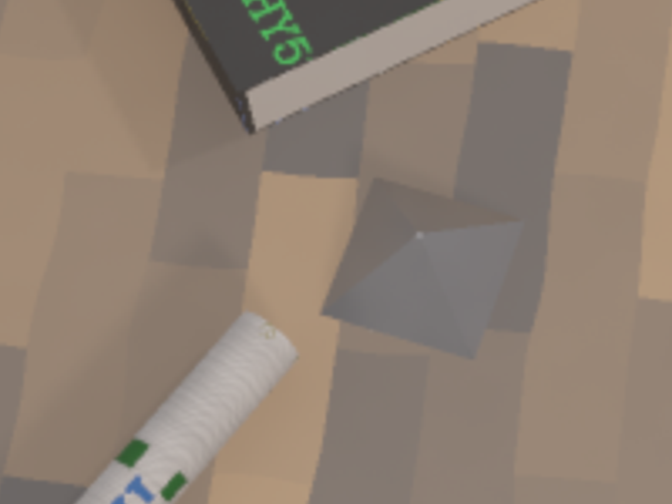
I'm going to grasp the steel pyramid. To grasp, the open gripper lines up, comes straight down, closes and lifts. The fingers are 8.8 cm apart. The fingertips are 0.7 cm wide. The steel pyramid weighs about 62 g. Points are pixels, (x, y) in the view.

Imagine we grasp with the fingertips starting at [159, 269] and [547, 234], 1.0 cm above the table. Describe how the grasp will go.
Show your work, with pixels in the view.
Way in: clear.
The fingers overlap it by 0.6 cm from their tips.
They meet a corner or a slope.
That's too steep for friction to hold.
Answer: It slips out of the fingers as they lift.
